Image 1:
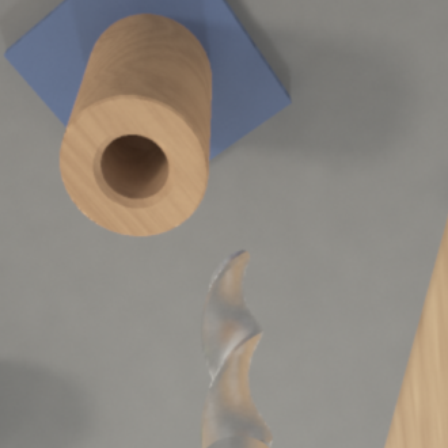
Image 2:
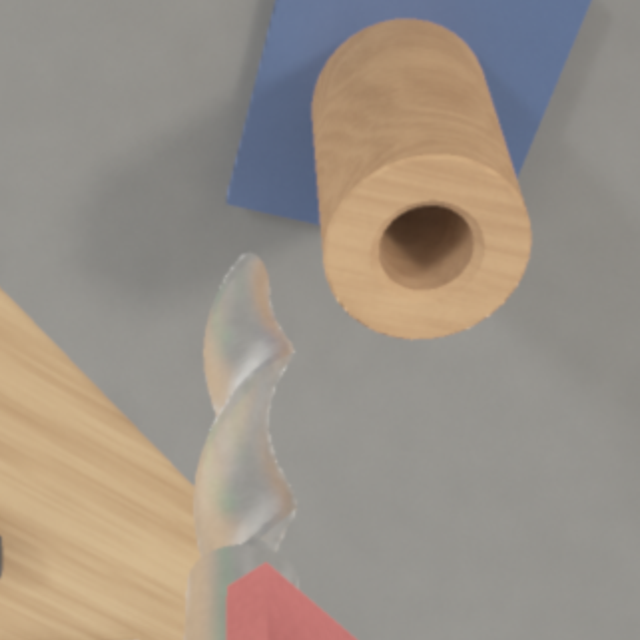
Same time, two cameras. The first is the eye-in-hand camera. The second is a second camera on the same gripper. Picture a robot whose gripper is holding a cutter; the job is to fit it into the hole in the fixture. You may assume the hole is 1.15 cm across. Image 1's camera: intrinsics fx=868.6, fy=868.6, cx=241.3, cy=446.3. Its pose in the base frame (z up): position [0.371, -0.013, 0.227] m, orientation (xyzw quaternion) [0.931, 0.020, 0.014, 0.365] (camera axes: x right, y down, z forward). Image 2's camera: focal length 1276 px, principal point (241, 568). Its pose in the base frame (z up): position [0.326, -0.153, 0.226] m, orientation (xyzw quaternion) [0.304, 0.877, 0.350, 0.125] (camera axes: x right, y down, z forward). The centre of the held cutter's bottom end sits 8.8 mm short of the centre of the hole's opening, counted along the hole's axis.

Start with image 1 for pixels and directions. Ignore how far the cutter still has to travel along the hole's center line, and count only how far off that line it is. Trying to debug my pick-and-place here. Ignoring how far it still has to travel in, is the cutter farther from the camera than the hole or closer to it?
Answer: Farther

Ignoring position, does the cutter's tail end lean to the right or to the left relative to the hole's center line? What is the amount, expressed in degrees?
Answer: 1 degree right
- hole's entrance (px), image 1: (134, 170)
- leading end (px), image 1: (229, 271)
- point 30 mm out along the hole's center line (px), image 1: (117, 265)
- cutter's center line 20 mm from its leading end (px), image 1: (232, 340)
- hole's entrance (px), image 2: (427, 253)
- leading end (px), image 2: (250, 290)
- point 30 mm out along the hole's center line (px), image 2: (455, 403)
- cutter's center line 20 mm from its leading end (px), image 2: (248, 395)
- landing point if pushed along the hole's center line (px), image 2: (250, 250)
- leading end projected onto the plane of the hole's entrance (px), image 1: (229, 245)
